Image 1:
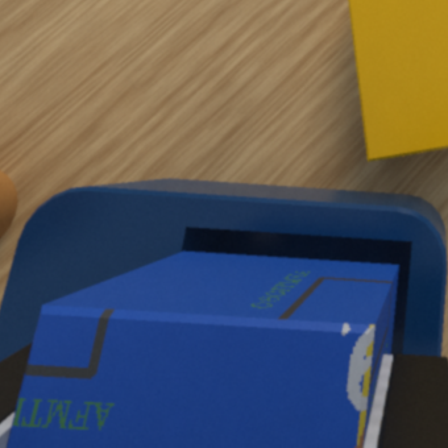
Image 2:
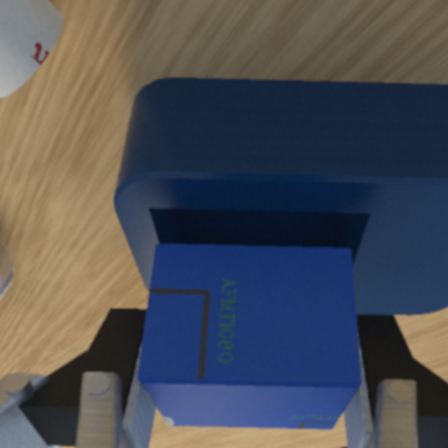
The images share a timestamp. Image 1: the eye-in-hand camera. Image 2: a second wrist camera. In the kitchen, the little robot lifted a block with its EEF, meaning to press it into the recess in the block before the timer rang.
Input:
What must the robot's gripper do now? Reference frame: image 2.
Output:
It's lined up and straight, so guide it straight in.

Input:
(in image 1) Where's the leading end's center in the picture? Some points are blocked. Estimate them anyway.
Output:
[280, 348]

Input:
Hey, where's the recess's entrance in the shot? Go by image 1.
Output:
[285, 333]

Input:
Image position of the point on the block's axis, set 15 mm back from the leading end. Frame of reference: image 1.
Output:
[245, 390]

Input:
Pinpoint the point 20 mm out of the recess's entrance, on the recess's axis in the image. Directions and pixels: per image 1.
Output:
[242, 384]

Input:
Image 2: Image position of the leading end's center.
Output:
[253, 284]

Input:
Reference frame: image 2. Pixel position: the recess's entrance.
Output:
[258, 263]

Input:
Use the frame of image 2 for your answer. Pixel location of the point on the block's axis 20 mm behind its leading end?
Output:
[251, 357]

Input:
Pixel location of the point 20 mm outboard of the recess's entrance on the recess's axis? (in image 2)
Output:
[256, 333]

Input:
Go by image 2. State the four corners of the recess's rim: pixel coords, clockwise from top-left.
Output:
[148, 207], [370, 213], [339, 303], [175, 299]

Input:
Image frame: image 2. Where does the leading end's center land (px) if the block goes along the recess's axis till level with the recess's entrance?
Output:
[254, 262]

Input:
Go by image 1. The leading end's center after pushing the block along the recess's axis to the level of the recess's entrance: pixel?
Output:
[291, 334]
